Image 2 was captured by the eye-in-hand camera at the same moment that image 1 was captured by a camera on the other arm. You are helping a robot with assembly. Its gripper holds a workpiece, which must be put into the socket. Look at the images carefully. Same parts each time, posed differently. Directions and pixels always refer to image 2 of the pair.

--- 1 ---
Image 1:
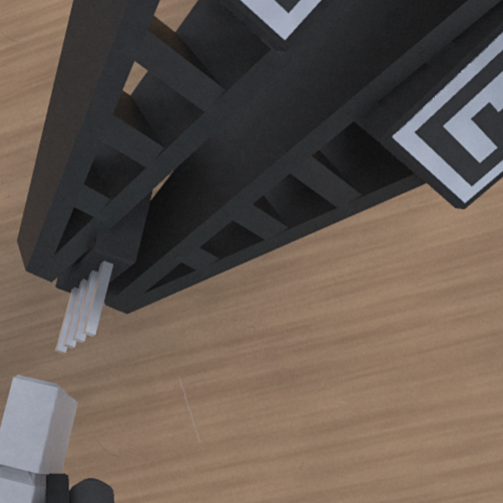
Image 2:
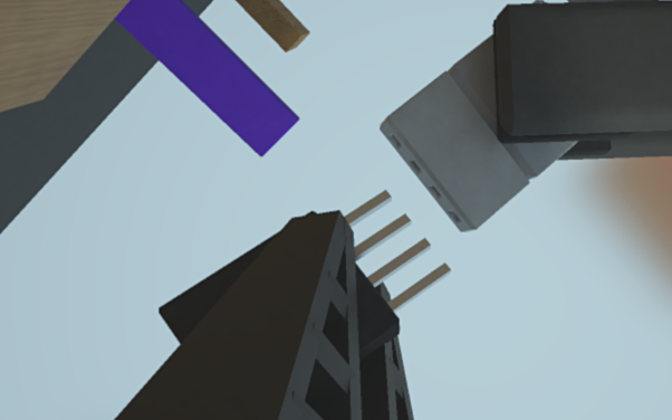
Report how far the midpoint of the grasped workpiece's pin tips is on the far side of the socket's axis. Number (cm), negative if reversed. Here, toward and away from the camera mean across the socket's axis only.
-0.19
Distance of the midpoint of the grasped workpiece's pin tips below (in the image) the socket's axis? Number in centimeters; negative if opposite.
0.38
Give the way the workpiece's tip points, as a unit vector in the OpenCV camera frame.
[0.78, -0.57, 0.27]

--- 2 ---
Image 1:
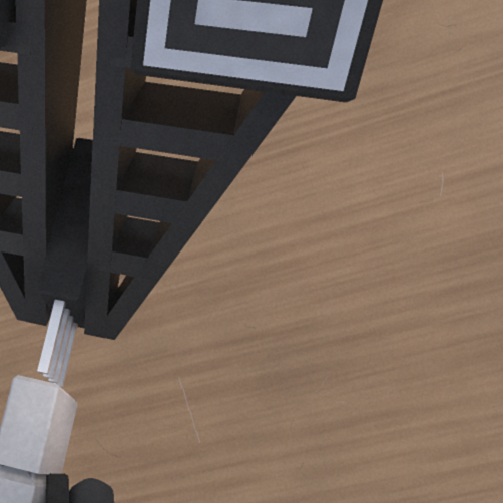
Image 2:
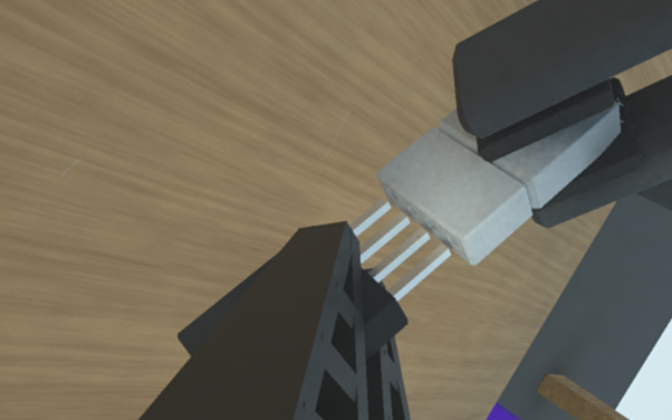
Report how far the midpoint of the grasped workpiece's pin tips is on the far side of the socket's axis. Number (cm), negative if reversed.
0.00
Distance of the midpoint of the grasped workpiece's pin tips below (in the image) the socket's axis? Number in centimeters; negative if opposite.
0.00
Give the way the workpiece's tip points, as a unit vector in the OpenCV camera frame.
[0.72, -0.65, 0.24]

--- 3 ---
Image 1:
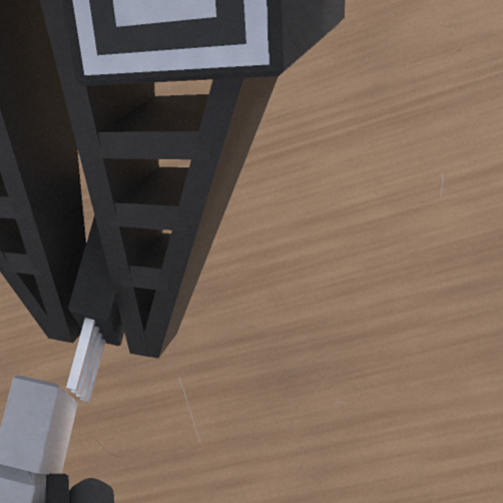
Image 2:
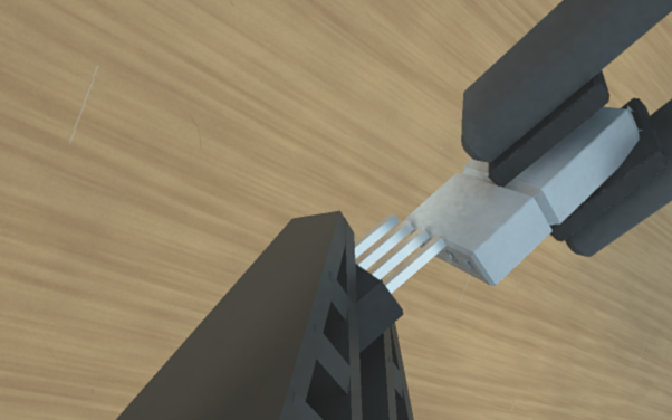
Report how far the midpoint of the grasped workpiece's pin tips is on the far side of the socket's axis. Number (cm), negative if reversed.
0.08
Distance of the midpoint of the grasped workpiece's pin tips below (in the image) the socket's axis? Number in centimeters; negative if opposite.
-0.39
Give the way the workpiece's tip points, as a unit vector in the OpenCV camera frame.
[0.72, -0.65, 0.24]
